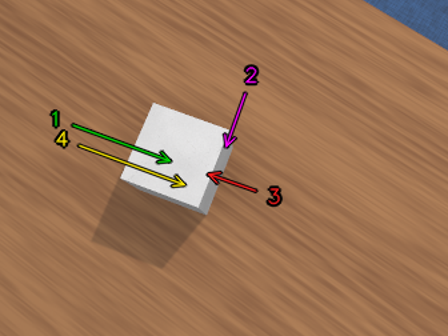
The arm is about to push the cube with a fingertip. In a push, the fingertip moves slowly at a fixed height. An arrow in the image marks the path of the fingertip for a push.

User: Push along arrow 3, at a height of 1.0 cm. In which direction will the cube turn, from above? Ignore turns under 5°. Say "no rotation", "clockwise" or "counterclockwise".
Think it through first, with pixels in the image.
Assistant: The push goes from (255, 190) to (208, 174).
In the image, it goes mostly left.
The center of mass is at (181, 161). Projected to the push's height, it's at (184, 165).
The push's line passes through the center of mass.
Pushing left, through the center of mass, slides it with almost no turn.
Answer: no rotation
